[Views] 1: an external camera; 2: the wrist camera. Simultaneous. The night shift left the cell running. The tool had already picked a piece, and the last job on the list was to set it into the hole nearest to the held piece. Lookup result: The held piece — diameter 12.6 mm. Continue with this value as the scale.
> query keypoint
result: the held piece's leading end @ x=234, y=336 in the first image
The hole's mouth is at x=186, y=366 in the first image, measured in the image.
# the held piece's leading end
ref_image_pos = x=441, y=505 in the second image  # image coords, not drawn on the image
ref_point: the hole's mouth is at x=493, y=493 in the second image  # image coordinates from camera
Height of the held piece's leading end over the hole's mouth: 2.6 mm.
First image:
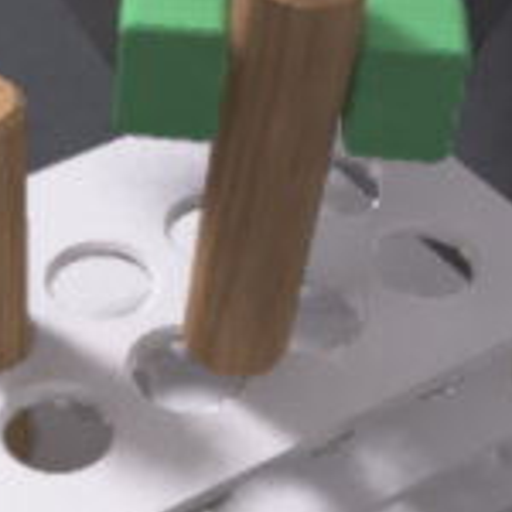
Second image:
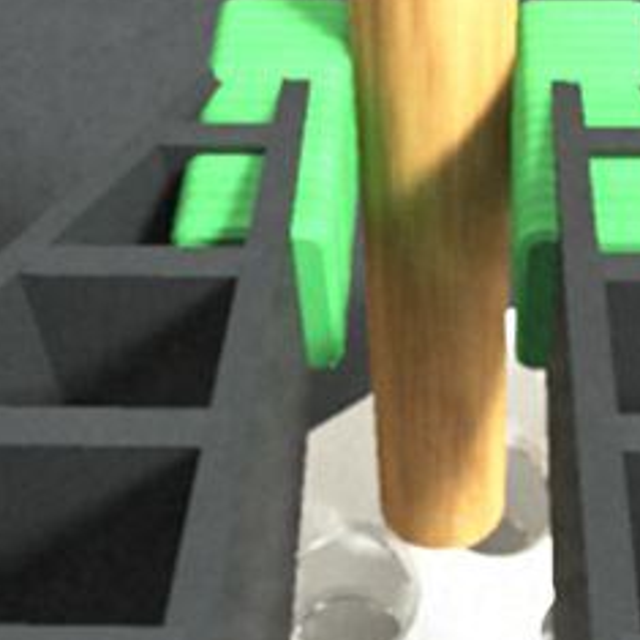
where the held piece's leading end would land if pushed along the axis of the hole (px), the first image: x=233, y=353
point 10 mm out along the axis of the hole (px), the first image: x=189, y=303
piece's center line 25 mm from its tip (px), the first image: x=258, y=212
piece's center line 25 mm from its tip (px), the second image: x=438, y=330
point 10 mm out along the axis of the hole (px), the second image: x=501, y=450
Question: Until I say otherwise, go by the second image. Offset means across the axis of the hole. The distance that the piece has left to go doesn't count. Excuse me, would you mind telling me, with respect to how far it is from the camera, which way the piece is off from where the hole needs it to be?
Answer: Too near the camera
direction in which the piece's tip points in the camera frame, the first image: [-0.02, 0.67, 0.74]
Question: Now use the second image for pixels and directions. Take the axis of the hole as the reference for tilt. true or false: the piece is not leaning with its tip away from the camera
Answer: true
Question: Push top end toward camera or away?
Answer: toward
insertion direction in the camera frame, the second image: [-0.05, 0.64, 0.77]
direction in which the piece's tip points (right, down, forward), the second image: [0.00, 0.80, 0.59]
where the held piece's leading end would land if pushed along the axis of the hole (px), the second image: x=440, y=516
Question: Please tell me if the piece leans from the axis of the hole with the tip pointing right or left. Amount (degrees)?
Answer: 5° right
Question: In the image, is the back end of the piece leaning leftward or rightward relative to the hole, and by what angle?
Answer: Leftward, 5°
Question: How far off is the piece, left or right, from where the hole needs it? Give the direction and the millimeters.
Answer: 5 mm left
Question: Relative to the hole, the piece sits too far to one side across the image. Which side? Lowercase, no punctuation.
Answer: left
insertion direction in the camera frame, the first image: [0.02, 0.83, 0.55]
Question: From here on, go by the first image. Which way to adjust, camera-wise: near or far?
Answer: Near.
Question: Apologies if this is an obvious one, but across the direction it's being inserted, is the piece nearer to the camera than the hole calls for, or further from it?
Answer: further
